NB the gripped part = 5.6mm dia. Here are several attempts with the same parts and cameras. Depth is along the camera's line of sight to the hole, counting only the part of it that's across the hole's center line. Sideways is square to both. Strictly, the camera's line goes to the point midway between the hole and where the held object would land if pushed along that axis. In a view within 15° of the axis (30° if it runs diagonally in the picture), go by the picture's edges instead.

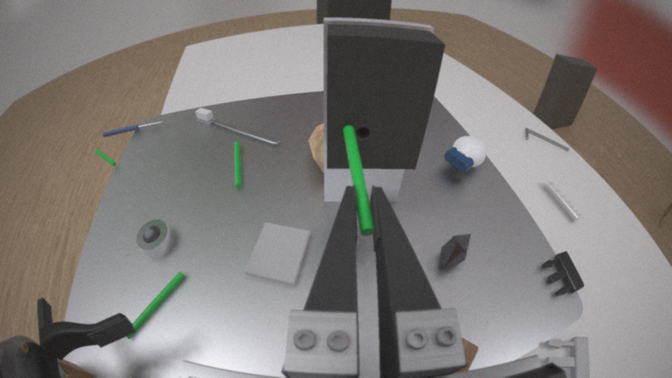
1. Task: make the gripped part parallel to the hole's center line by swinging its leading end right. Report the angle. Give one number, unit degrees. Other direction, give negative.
3

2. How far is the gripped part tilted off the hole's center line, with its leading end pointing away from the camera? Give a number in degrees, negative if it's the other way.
-3
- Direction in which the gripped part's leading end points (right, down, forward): [-0.09, -0.75, 0.65]

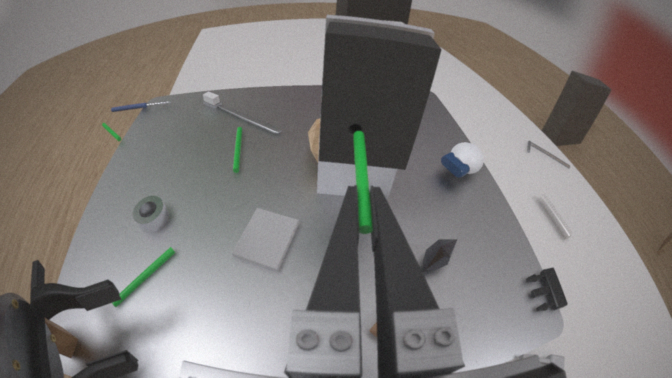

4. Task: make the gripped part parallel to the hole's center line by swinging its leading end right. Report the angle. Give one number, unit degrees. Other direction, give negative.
2

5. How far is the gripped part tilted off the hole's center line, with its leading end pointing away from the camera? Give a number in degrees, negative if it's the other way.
3
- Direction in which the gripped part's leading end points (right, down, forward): [0.02, -0.70, 0.72]

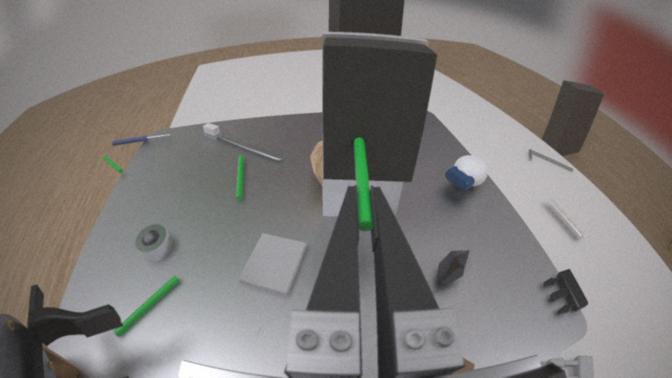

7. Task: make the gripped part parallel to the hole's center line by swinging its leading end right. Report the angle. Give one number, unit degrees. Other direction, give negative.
0

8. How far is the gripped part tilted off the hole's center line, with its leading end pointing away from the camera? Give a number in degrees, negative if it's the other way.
2
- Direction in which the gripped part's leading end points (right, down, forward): [0.03, -0.62, 0.78]

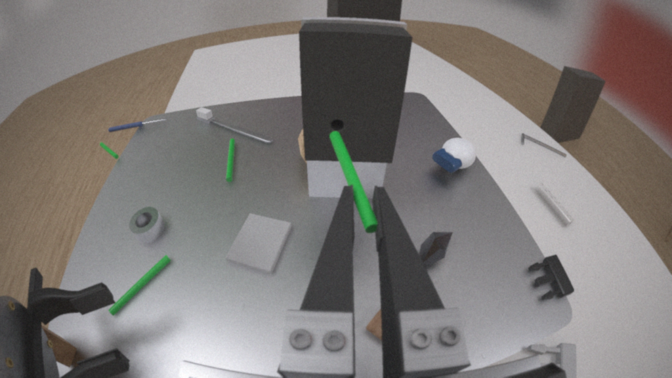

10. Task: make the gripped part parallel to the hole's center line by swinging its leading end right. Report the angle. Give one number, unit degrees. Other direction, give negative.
14

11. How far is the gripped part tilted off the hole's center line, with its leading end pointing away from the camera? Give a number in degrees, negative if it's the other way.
0
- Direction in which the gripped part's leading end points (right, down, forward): [-0.23, -0.69, 0.69]

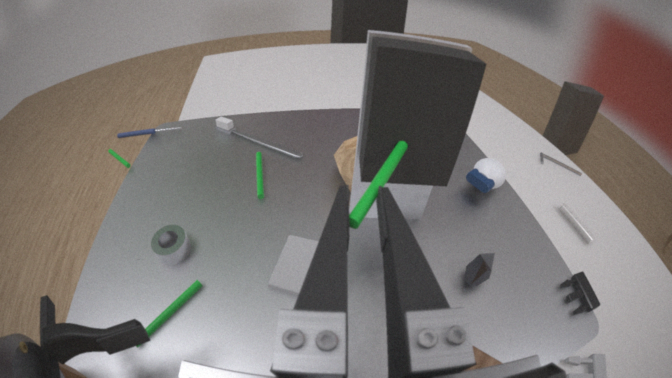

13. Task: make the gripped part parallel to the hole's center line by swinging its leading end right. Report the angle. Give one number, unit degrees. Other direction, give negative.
-24

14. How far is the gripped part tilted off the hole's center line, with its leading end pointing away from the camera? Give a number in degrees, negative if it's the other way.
12
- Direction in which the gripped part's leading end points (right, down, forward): [0.47, -0.57, 0.67]

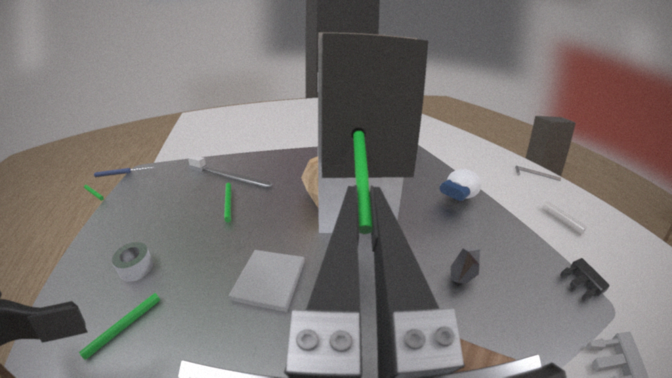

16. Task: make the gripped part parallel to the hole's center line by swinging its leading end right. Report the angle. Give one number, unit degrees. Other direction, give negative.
-12

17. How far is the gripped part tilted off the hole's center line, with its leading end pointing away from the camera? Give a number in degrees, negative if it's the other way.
-13
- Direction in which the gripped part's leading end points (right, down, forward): [0.02, -0.70, 0.72]

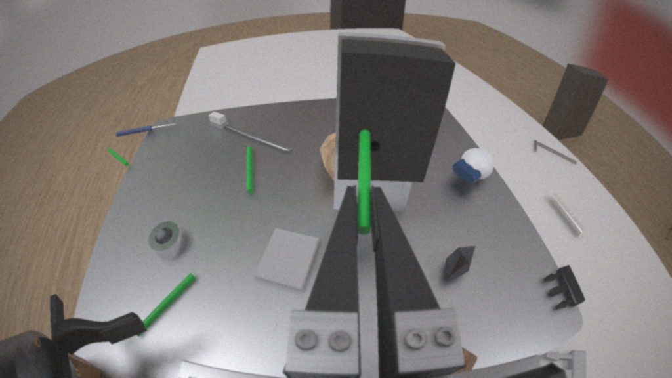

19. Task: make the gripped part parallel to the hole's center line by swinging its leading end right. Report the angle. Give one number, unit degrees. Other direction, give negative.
-3

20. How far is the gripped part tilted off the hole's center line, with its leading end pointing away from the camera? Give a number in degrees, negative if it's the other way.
1
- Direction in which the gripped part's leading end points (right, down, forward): [0.08, -0.71, 0.70]

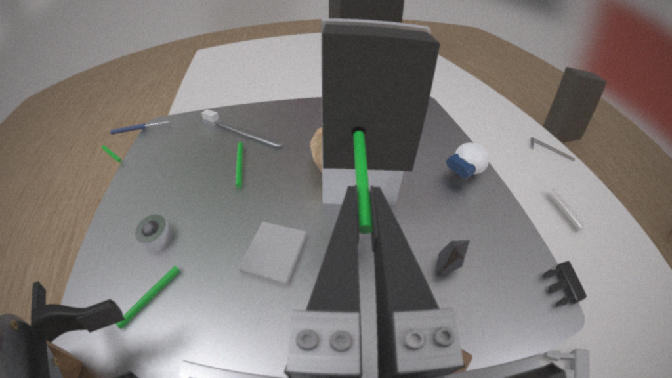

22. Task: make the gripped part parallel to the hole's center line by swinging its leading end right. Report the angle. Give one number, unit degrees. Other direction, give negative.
0

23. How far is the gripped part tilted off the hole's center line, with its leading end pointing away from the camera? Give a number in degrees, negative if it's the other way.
0
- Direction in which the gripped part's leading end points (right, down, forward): [0.02, -0.70, 0.72]
